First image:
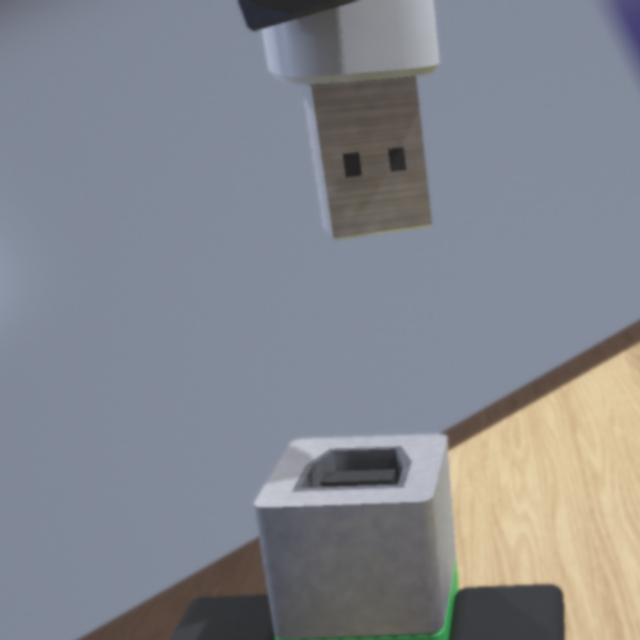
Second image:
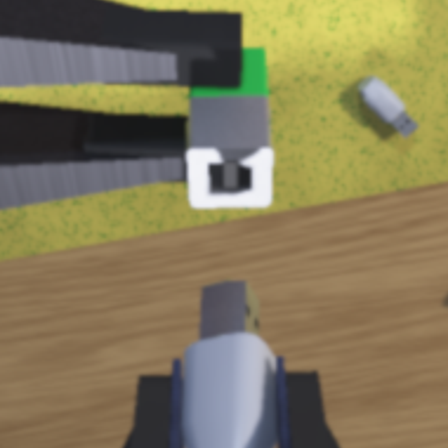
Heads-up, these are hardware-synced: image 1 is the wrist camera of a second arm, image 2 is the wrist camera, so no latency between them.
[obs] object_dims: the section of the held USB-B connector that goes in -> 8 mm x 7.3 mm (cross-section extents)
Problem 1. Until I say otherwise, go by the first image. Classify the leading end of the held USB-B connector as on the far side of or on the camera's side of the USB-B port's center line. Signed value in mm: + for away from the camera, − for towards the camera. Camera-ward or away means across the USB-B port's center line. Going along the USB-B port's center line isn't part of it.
-1

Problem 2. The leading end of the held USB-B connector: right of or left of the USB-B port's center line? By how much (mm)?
4 mm right

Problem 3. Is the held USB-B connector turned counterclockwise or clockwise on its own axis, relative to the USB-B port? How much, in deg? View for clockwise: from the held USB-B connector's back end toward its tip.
22.3 degrees counterclockwise

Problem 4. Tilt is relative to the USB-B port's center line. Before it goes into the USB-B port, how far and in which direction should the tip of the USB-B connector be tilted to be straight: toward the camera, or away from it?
1.8° toward the camera

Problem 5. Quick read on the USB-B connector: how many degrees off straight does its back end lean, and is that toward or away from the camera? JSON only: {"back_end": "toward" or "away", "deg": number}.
{"back_end": "toward", "deg": 1.8}
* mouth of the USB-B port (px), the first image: [357, 467]
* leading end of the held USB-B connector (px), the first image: [373, 225]
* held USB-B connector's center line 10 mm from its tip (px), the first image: [357, 100]
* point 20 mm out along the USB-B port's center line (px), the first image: [332, 251]
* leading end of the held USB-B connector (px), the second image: [231, 293]
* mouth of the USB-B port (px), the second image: [230, 178]
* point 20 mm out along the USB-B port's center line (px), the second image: [232, 270]
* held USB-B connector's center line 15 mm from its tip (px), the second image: [230, 372]
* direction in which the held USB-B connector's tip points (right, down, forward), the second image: [0.00, -0.75, 0.66]
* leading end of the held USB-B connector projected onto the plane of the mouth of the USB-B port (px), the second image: [229, 192]
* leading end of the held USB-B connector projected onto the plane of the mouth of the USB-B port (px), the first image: [397, 467]

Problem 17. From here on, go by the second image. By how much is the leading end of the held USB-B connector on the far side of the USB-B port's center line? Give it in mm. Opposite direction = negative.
4

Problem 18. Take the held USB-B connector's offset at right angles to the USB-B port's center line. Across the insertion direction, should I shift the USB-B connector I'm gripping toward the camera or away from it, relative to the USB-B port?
I should shift it toward the camera.
